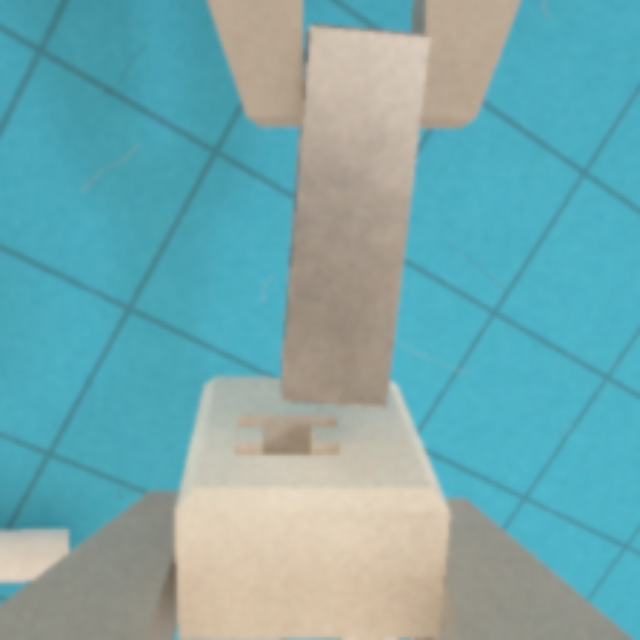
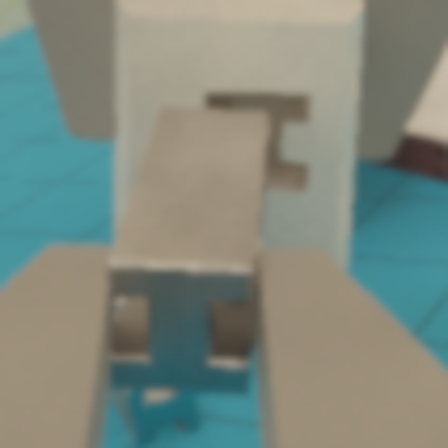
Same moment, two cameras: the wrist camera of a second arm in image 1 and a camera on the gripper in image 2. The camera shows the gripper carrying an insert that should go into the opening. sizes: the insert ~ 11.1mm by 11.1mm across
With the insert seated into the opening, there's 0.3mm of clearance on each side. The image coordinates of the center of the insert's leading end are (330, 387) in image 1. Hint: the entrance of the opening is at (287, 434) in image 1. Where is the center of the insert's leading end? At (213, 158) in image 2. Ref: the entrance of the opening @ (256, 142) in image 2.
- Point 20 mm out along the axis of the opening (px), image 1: (290, 260)
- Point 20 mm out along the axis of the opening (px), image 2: (261, 218)
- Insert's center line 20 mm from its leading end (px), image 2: (197, 237)
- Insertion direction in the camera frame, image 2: [-0.02, -0.30, 0.96]
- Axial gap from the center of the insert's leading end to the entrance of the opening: 5.8 mm
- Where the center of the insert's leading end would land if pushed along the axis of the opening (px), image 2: (214, 138)
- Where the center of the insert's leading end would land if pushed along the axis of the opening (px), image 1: (329, 435)
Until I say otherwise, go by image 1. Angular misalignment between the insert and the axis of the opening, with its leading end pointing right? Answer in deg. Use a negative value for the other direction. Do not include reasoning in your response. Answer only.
-3
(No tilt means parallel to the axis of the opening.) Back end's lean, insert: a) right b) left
a
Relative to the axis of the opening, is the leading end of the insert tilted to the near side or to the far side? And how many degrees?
1° to the far side
